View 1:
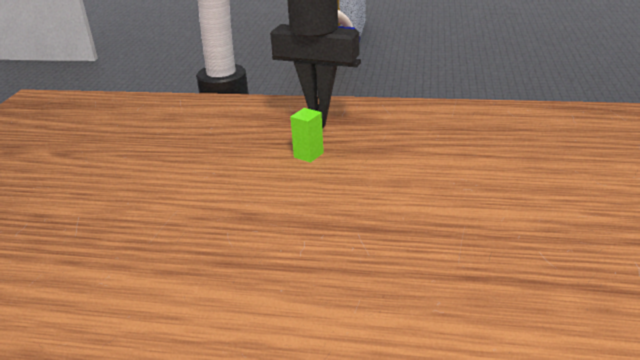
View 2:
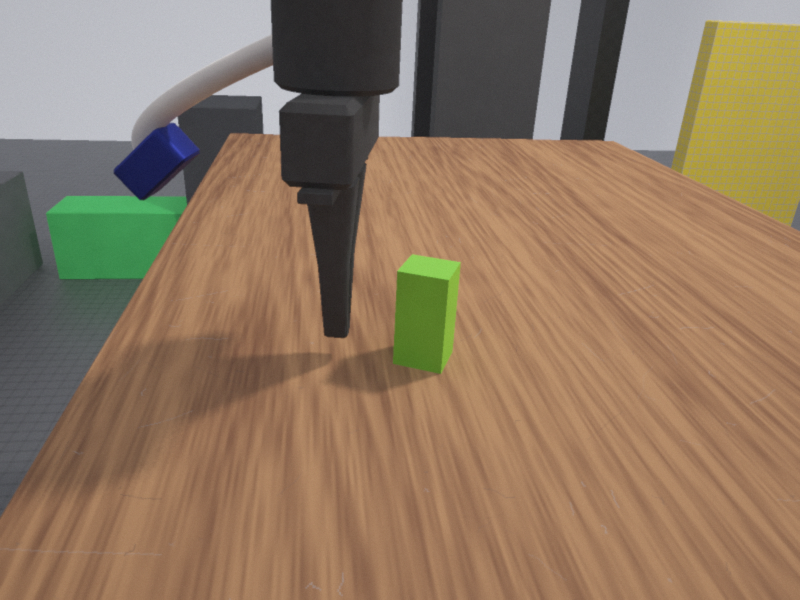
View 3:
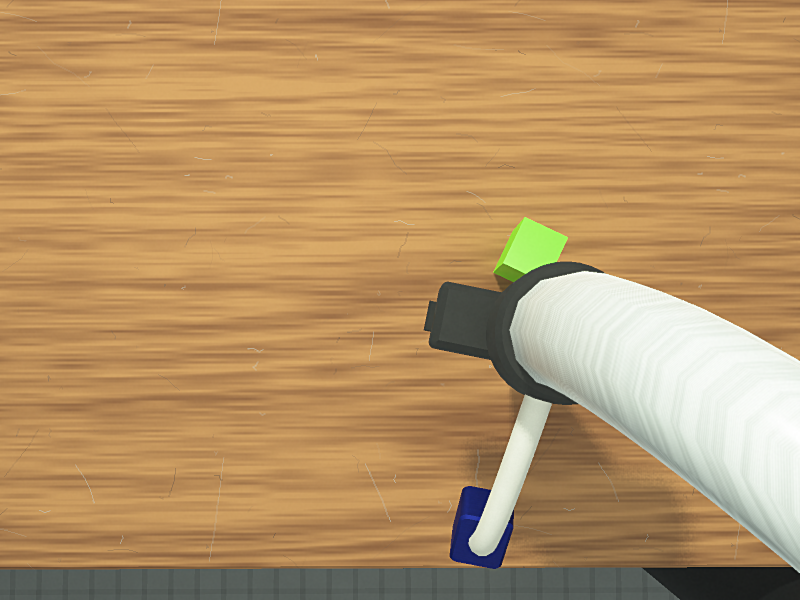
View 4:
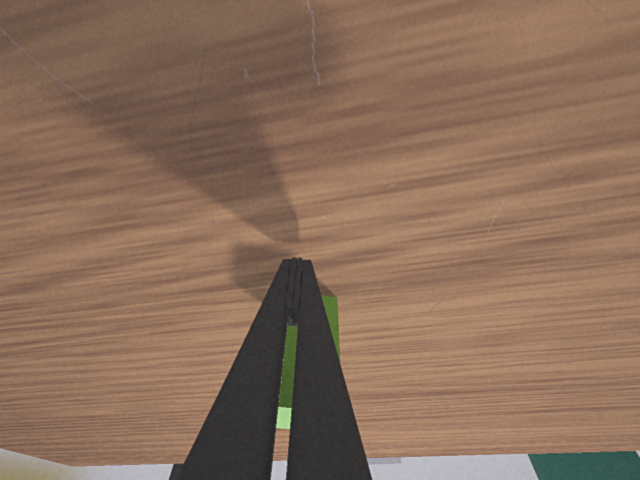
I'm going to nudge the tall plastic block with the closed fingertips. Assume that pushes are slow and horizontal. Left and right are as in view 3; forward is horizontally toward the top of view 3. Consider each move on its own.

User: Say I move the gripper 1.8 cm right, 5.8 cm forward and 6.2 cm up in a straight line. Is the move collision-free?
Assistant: No

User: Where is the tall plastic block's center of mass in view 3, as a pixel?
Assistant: (528, 255)

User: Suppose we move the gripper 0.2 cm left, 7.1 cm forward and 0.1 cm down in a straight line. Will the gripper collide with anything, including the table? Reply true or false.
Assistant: true

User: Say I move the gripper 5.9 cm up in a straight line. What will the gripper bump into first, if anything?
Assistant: Nothing

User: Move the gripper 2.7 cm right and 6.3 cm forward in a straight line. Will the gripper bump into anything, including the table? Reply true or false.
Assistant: true
